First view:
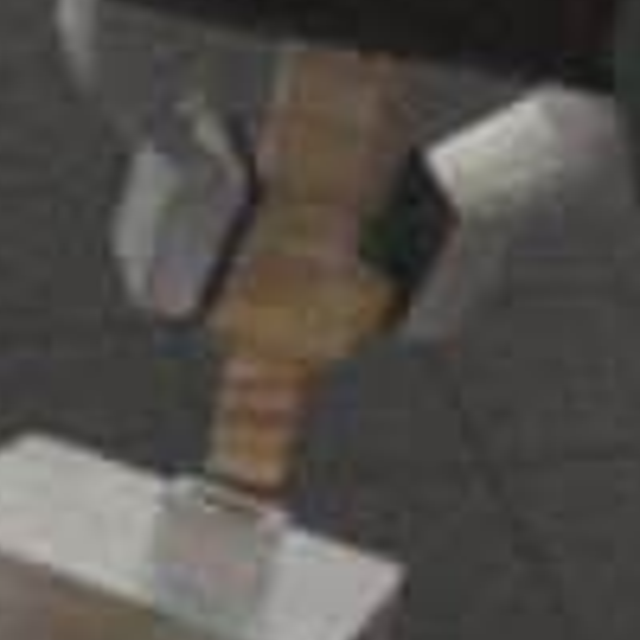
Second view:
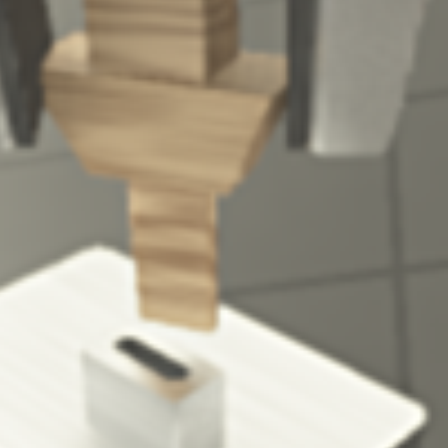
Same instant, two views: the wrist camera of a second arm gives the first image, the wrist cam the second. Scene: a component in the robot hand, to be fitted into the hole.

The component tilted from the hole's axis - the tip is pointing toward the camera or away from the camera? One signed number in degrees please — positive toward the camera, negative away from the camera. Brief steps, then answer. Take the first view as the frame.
If it were straight, the component would be seen about 69° from end-on
It's seen about 69° from end-on
Its tail end leans 69 - 69 = 0°
Answer: 0

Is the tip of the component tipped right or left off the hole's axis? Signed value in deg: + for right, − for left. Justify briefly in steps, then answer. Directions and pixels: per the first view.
Tip at (243,475)
50 mm back along its center line: (315,151)
If it were straight, that would be at (323,153)
The difference has a component of 7.6 px left
At about 7.07 px/mm, that's 7.6 / 7.07 = 1.1 mm
Its tail end leans asin(1.1 / 50) = 1° that way, so its tip points right
Answer: 1

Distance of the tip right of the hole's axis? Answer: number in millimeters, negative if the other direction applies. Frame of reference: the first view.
1.4

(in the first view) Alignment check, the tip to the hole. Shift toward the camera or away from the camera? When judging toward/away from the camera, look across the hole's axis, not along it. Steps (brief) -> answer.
The first view: tip at (243,475), hole at (226,502)
The second view: tip at (177,323), hole at (151,358)
Let g be the gap along the axis, d the offset away from the first view's camera, and s the offset to the right in the first view
s ≈ 1.4 mm
In the first view it looks 4.5 mm out along the axis: 0.93 g + 0.38 d = 4.5
In the second view it looks 3.5 mm across the axis (right is positive): 0.55 d + 0.83 s = 3.5
Solving: g = 3.1 mm, d = 4.3 mm
Answer: Toward

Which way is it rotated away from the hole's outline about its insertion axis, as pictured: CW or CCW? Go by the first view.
CCW

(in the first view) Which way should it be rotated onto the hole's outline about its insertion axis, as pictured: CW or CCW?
CW

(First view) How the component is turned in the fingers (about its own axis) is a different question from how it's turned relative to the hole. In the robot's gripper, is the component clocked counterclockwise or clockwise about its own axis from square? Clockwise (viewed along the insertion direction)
Clockwise
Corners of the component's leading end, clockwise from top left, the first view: (209,466), (277,479), (277,484), (209,471)
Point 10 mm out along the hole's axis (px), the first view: (242,440)
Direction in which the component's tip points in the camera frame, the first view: [-0.21, 0.95, 0.24]
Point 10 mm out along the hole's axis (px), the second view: (148,288)
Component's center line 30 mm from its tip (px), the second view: (166,96)
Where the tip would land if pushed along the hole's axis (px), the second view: (178,344)
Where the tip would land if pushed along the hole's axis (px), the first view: (238,495)
